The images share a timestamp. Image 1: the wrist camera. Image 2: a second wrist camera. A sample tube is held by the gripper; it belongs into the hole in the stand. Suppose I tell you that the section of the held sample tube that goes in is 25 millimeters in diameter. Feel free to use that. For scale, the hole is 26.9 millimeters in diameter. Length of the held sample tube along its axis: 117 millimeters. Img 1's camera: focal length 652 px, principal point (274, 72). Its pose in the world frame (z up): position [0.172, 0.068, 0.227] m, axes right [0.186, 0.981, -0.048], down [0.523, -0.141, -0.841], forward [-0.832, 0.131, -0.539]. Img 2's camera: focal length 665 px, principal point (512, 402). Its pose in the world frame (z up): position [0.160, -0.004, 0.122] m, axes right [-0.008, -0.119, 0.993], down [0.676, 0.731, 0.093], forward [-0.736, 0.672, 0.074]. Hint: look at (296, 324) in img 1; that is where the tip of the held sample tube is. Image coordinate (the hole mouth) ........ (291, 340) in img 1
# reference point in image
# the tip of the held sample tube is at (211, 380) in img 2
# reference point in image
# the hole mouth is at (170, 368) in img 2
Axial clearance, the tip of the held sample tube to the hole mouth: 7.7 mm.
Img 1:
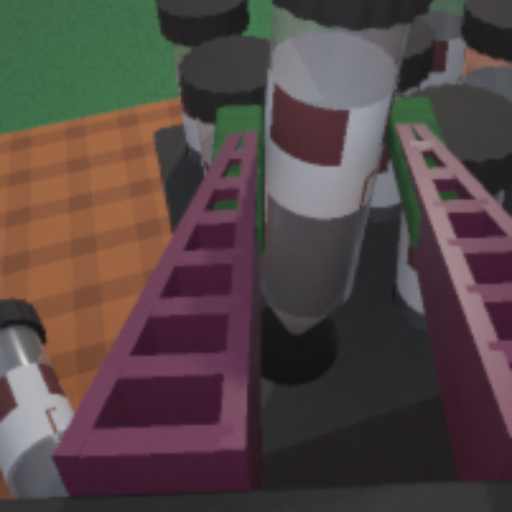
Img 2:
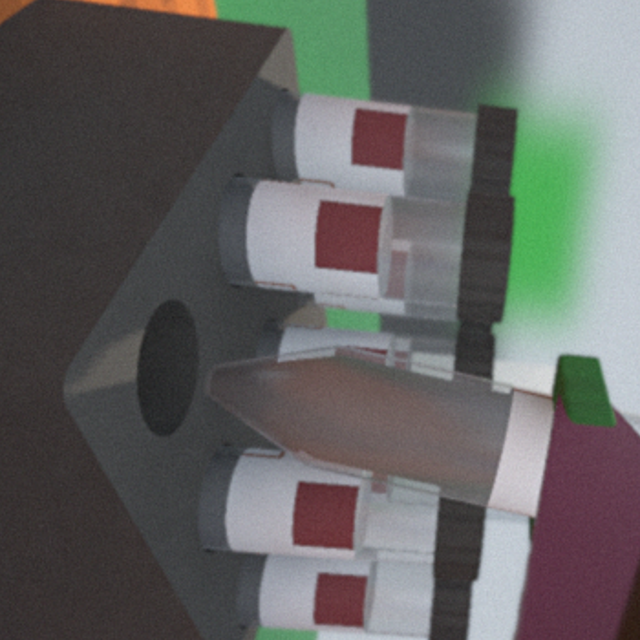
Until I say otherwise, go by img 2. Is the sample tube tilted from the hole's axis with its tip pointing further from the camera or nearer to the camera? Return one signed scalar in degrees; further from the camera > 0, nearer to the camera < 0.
0

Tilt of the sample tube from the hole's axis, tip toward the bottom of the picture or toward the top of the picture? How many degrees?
Up, 8 degrees

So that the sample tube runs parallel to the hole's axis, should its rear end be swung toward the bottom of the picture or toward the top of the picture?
Up

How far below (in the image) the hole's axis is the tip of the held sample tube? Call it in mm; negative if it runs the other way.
2
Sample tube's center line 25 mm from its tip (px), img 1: (304, 267)
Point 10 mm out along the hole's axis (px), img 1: (290, 317)
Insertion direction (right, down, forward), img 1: [0.05, 0.84, 0.54]
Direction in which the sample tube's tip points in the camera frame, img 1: [-0.06, 0.80, 0.60]
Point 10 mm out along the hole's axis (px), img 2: (223, 373)
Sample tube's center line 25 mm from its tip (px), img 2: (337, 408)
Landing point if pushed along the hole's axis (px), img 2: (171, 376)
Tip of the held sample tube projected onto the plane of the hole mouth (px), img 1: (297, 341)
